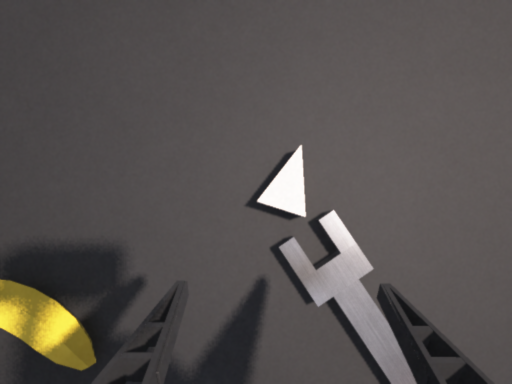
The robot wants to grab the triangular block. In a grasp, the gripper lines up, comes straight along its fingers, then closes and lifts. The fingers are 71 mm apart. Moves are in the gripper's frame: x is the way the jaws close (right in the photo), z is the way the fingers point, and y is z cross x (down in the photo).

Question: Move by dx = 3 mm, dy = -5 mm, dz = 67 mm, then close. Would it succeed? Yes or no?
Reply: No
